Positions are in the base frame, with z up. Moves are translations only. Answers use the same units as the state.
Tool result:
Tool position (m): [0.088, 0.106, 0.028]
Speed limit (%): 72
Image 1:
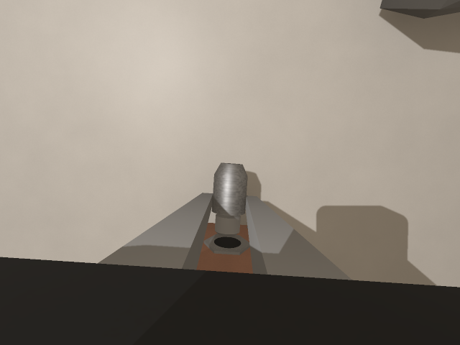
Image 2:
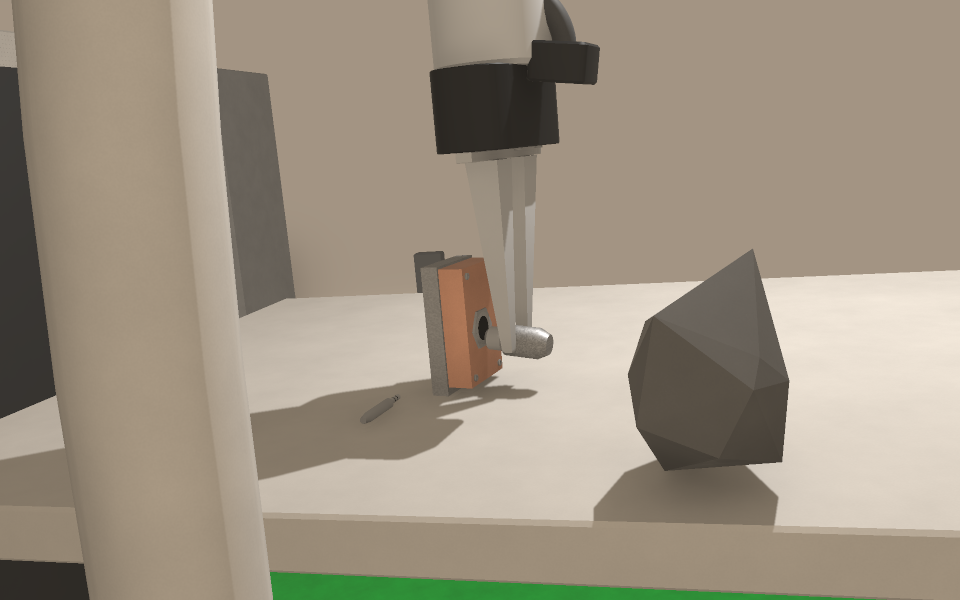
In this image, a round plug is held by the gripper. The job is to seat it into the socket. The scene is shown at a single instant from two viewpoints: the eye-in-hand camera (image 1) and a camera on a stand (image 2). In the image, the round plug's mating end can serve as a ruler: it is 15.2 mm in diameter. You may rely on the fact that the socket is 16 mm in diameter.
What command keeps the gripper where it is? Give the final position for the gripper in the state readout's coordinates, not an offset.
[0.088, 0.106, 0.028]

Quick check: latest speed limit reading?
72%
